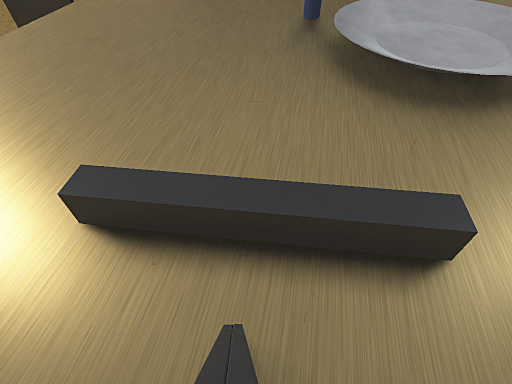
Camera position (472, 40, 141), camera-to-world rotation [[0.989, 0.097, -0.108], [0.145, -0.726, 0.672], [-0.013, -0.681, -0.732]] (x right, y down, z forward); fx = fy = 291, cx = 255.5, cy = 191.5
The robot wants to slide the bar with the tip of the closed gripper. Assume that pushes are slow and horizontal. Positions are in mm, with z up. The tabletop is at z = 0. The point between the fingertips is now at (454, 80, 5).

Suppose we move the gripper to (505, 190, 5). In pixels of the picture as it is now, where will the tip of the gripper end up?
(338, 171)

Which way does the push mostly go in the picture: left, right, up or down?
up

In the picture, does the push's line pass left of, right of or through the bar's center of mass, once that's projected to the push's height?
Right of it

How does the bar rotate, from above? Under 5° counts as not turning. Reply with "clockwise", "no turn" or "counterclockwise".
counterclockwise

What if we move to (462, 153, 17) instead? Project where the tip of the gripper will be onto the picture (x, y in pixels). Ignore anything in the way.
(270, 194)
